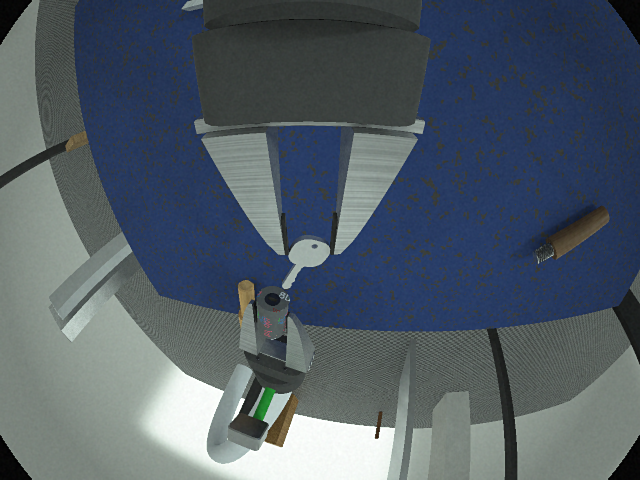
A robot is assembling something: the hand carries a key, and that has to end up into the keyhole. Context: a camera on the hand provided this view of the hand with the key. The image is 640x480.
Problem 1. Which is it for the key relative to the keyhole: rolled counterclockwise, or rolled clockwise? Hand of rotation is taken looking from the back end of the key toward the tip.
counterclockwise
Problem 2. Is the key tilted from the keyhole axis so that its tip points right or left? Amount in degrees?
left, 16 degrees
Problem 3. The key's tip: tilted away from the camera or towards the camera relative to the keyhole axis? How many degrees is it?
away, 3 degrees
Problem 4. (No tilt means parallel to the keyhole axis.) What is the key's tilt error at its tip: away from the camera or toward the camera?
The tip is off by 3° away from the camera.
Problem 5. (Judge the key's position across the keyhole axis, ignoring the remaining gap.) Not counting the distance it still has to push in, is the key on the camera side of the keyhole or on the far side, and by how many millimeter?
On the camera side, 3.3 mm.
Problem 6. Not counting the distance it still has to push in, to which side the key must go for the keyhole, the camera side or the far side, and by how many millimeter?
To the far side, 3.3 mm.
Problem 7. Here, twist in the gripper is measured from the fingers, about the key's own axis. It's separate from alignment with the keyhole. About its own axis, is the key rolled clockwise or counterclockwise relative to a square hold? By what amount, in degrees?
Can't tell exactly from this view: somewhere between 16 degrees clockwise and 18 degrees counterclockwise. A closer look or another angle would help.
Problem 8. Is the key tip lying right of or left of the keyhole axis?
right
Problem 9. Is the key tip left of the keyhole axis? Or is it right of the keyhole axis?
right
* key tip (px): (284, 287)
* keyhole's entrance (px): (272, 299)
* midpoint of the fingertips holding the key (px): (309, 251)
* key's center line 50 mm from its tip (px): (314, 244)
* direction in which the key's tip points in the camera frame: [-0.46, 0.66, 0.59]
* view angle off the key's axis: 39 degrees
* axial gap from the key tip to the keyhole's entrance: 21.8 mm
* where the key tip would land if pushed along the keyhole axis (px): (283, 303)
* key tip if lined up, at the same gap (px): (273, 282)
